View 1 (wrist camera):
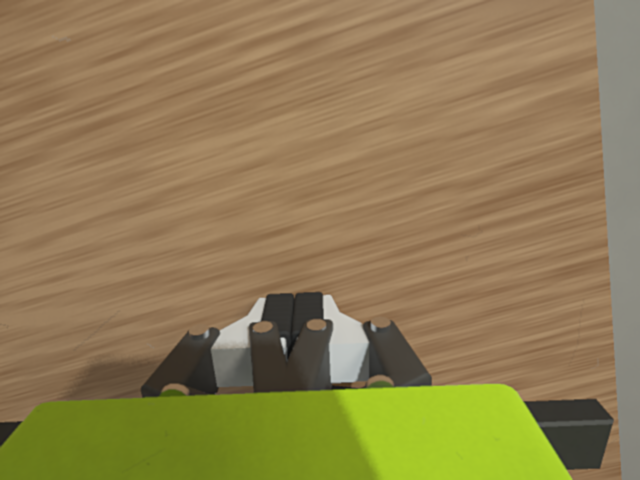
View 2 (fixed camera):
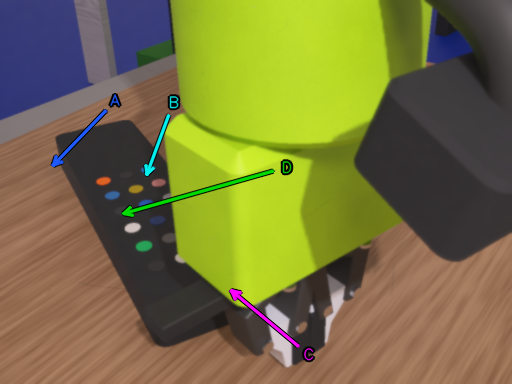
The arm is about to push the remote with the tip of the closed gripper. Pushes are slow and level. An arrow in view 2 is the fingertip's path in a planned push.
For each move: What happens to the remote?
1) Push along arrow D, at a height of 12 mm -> It slides, and turns clockwise by about 15° (seen from above).
